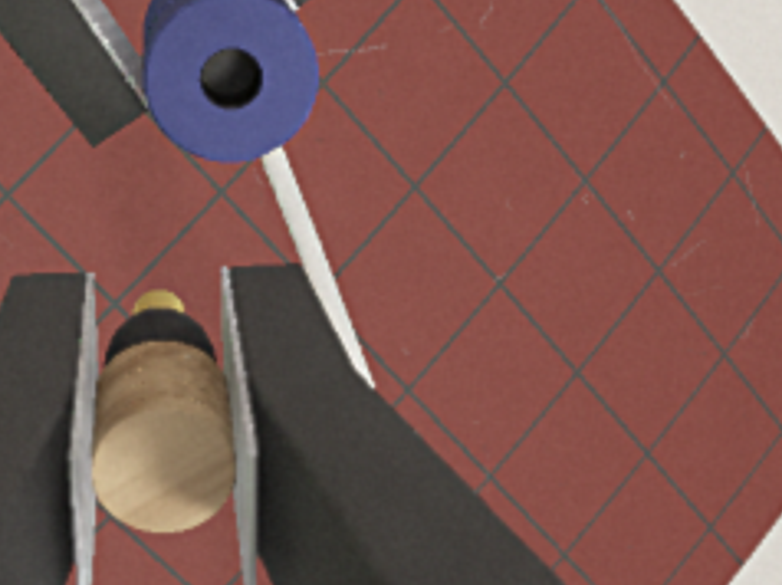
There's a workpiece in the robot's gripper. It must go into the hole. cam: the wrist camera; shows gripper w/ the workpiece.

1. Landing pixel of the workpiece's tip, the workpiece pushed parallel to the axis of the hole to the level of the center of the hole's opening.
[158, 312]
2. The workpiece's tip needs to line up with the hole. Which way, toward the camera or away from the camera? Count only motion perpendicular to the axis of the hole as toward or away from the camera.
toward
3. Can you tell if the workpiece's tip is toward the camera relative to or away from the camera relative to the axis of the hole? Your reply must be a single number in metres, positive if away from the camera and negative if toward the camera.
0.0251
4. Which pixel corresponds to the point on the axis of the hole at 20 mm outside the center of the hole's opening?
[245, 129]
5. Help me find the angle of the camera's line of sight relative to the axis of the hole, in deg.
14°
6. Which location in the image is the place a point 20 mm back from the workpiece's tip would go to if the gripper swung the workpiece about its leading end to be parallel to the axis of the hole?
[161, 390]
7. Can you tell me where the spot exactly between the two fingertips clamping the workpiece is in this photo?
[159, 343]
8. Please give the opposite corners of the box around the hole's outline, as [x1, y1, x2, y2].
[201, 49, 261, 108]
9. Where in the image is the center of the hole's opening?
[231, 78]
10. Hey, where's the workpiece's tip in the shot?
[158, 312]
